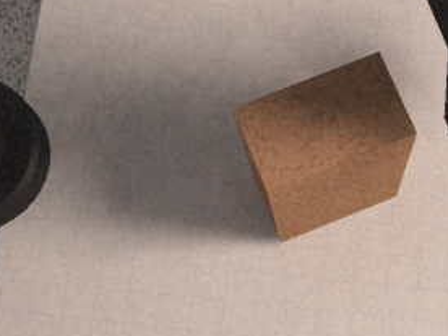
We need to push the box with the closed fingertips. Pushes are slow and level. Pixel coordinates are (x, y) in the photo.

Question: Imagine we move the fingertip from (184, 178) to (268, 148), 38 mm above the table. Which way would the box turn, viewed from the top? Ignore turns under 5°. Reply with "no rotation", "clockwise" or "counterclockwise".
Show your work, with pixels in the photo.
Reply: In the photo, it goes mostly right.
The center of mass is at (324, 157). Projected to the push's height, it's at (324, 164).
The push's line passes above the center of mass.
Pushing right, above the center of mass, turns it clockwise.
Answer: clockwise
